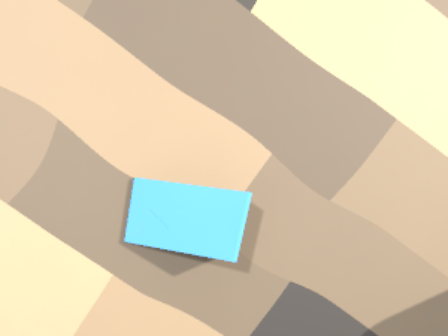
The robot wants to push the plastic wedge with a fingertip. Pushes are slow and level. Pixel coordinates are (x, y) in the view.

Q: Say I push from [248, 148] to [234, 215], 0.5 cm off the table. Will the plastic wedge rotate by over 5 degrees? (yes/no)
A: yes
